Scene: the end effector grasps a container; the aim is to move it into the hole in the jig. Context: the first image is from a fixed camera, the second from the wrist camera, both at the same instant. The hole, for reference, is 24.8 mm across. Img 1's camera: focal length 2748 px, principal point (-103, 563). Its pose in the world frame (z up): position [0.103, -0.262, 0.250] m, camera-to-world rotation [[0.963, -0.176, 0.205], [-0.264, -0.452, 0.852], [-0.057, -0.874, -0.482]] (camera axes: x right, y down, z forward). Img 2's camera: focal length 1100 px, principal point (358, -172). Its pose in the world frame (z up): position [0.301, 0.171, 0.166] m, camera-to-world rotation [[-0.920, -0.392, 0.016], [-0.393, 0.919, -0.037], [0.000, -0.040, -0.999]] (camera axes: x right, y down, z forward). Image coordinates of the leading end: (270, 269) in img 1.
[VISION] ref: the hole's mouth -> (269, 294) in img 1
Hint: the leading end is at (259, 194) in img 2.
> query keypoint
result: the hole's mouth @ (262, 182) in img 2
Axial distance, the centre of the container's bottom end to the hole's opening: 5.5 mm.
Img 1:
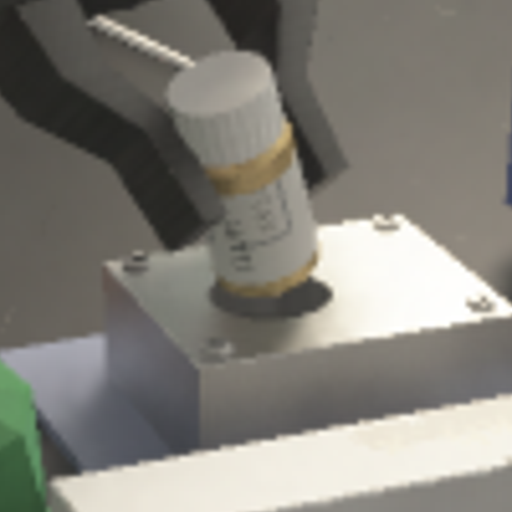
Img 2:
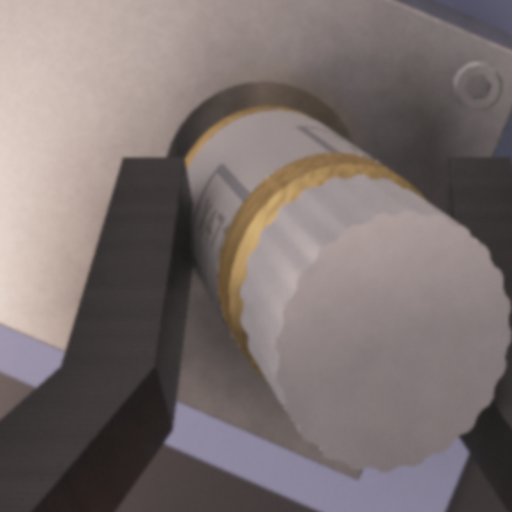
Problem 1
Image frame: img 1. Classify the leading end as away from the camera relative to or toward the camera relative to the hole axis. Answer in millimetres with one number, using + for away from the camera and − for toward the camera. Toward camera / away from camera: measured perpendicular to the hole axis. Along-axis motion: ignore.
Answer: -0.1

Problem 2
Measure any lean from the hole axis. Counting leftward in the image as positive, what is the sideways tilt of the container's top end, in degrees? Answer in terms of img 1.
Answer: 13°

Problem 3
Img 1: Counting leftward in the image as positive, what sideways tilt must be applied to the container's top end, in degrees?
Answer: -13°

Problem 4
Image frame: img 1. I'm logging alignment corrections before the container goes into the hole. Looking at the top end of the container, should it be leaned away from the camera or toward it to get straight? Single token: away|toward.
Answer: away

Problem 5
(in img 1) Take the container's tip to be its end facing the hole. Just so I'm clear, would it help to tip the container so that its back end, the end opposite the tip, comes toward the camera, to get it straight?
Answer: No

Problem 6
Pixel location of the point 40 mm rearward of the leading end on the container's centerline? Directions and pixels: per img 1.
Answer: (224, 105)

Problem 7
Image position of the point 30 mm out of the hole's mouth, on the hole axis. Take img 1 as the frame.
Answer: (271, 152)

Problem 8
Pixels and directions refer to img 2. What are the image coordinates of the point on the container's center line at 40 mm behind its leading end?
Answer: (375, 316)

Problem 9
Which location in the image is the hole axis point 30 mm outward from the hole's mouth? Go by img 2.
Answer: (235, 268)

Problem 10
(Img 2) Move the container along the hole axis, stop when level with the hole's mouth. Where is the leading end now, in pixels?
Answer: (263, 181)

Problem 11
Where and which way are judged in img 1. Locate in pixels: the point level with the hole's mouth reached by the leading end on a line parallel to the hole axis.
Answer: (269, 294)
